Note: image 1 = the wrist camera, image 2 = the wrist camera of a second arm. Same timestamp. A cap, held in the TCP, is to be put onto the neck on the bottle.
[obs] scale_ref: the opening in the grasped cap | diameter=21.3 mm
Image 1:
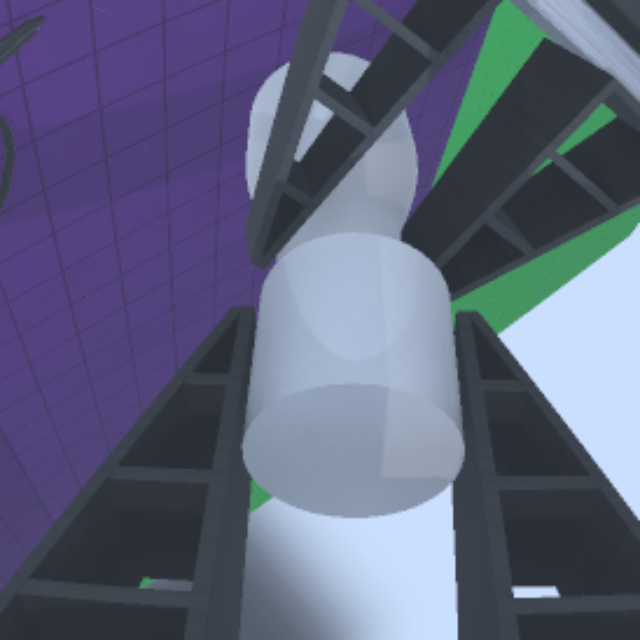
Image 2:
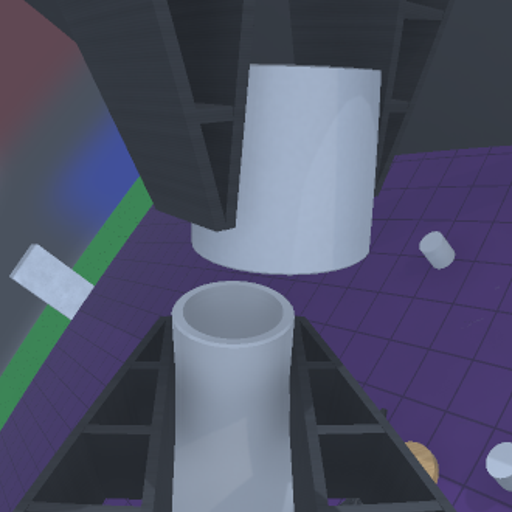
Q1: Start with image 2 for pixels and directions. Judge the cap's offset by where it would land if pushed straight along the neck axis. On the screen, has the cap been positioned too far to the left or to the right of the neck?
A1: It has been positioned too far to the right.
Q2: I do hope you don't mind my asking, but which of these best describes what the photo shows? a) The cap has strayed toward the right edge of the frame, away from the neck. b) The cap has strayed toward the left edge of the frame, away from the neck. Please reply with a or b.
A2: a
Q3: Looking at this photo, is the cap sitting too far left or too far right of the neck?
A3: It's sitting too far right.
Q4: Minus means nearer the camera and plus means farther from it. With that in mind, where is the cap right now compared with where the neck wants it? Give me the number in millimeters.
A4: -8.6 mm
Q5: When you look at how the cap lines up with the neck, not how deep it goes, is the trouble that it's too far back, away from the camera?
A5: No
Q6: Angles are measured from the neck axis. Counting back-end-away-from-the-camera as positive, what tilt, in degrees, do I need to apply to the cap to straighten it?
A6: -7 degrees
